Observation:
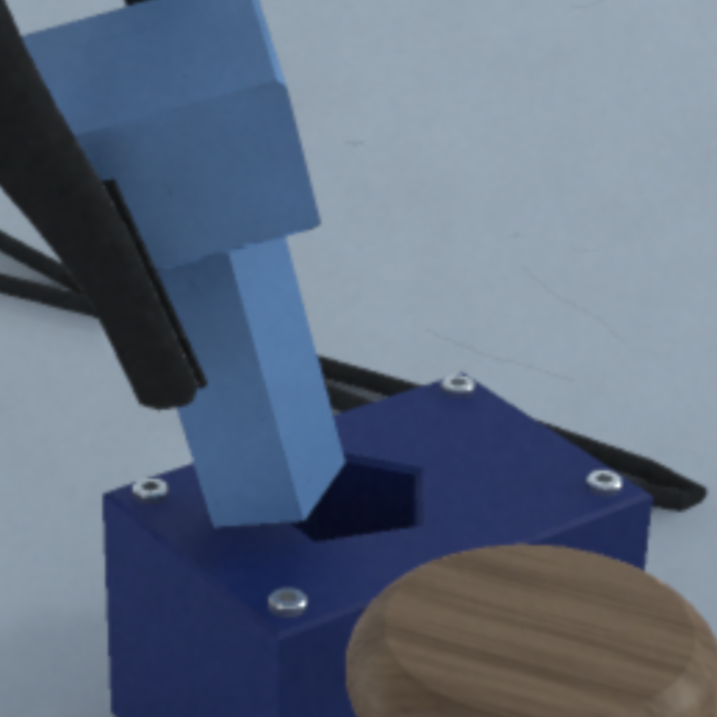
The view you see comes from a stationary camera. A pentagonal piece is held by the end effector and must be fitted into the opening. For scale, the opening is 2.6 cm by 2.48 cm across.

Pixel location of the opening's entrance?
(345, 494)

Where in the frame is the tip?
(269, 482)

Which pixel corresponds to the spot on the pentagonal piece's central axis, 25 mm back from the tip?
(230, 349)

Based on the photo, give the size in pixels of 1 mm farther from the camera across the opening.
3.3

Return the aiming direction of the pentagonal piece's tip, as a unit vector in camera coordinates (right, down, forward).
[0.21, 0.72, 0.67]

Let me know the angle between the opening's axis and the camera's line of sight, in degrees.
58.8

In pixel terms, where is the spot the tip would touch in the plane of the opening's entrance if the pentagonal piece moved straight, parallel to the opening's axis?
(268, 520)

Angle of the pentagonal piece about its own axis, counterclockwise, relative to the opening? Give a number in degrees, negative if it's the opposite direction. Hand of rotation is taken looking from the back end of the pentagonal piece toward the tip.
-26.7

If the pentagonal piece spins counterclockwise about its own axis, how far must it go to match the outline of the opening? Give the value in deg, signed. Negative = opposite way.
26.7

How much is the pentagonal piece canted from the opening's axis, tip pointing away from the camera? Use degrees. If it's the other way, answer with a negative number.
7.0

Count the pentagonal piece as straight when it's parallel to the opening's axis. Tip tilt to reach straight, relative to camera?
7.0° toward the camera.

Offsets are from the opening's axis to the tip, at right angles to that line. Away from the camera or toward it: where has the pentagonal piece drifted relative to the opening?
Toward it

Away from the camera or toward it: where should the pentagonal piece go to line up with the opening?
Away from it
